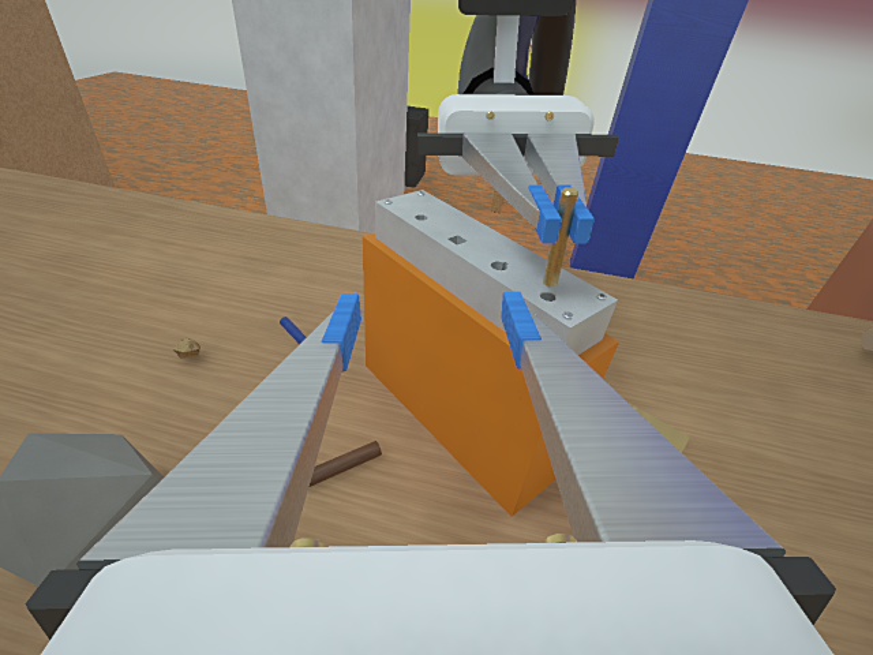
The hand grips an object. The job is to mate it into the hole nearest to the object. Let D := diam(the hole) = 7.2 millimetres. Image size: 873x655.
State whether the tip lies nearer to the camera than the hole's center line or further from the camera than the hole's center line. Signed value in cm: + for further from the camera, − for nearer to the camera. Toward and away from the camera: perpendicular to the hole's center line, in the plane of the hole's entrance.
0.14
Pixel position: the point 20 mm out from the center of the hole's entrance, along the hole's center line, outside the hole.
[558, 258]
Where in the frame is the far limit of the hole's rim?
[549, 292]
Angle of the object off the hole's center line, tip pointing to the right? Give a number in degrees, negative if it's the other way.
3
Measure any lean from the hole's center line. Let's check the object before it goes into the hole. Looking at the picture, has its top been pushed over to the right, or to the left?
Left
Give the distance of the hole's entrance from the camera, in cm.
21.7 cm
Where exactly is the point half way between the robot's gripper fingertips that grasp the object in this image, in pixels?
[567, 231]
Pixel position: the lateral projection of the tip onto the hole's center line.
[551, 286]
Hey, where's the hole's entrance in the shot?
[548, 296]
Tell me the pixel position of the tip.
[549, 284]
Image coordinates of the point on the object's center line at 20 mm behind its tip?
[558, 245]
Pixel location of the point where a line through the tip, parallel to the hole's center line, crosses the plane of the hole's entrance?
[547, 294]
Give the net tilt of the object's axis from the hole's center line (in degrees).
3
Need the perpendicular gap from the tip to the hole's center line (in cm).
0.16
